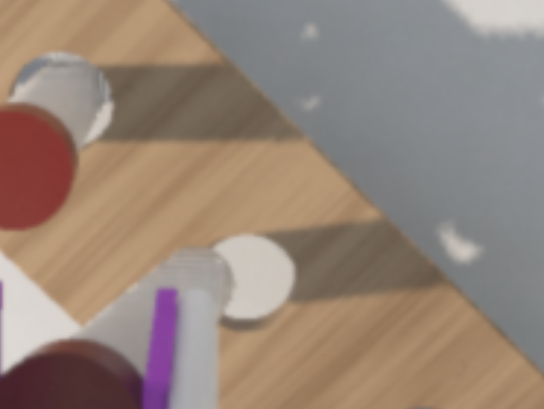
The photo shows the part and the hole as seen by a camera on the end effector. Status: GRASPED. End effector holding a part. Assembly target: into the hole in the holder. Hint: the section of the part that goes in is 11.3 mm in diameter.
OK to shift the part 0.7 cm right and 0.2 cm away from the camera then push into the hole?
Not yet. Tilt the part's tail end 6° right and 8° away from the camera, pivoting on its tip. Then make that move, and push it straight in.

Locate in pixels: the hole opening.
(246,284)

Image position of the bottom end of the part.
(197,283)

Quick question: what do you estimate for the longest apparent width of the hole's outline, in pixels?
101

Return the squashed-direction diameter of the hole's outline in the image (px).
96

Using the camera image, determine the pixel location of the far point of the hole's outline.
(247,332)

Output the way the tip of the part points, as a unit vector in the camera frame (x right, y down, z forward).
[0.12, -0.09, 0.99]

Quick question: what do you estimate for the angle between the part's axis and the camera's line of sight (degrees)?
10

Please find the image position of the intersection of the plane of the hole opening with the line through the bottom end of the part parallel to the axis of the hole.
(197,274)

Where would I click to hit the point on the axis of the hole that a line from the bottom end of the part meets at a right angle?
(247,293)
